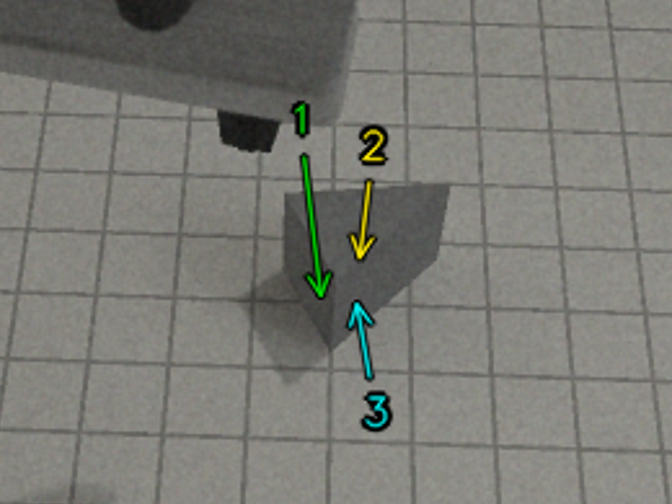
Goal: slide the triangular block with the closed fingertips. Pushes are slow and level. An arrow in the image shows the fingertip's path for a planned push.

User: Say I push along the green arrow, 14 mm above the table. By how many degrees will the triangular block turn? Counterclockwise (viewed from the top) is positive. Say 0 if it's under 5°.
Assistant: 56
